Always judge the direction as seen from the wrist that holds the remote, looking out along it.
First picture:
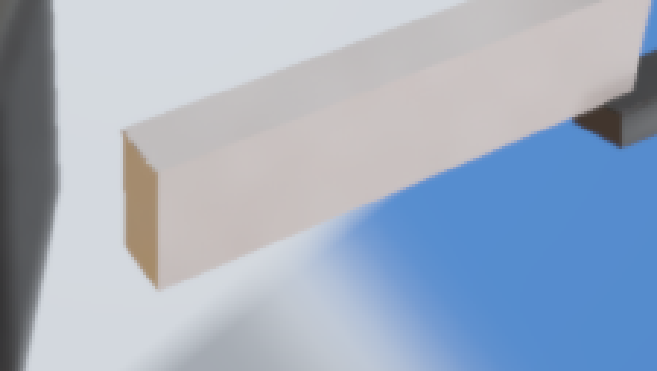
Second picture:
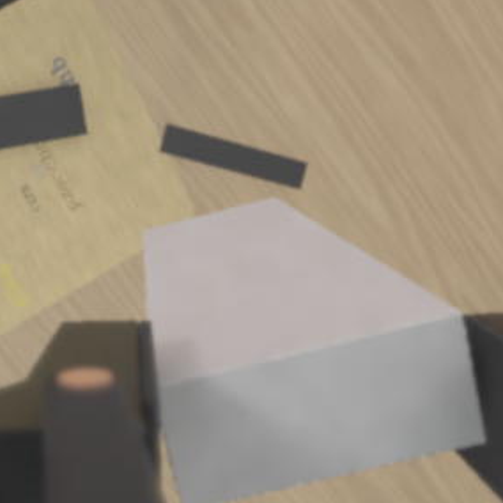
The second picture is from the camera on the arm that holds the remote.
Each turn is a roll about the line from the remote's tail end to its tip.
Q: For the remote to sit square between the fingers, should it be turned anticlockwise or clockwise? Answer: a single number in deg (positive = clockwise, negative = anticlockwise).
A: 13.3
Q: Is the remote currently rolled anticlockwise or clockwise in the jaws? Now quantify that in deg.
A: Anticlockwise, 13.3°
